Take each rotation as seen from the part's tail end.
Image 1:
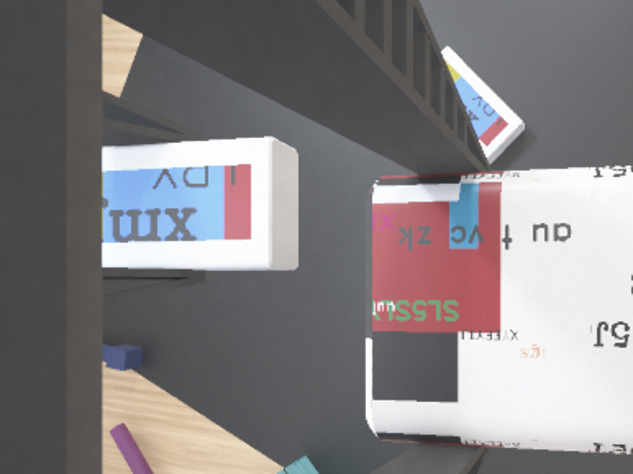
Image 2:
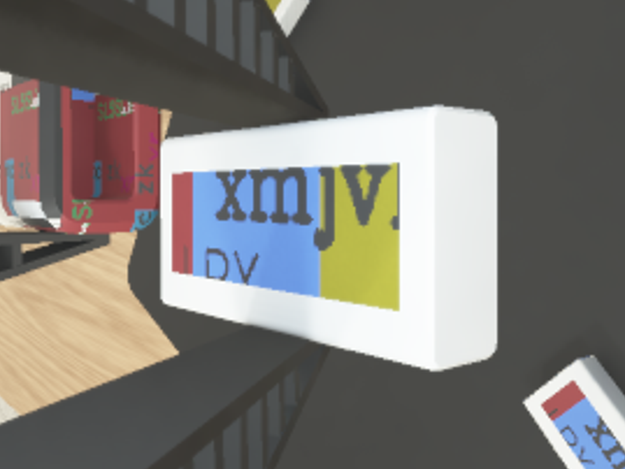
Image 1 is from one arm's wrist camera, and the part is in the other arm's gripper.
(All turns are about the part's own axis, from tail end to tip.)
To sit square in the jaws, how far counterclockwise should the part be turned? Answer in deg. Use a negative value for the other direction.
0
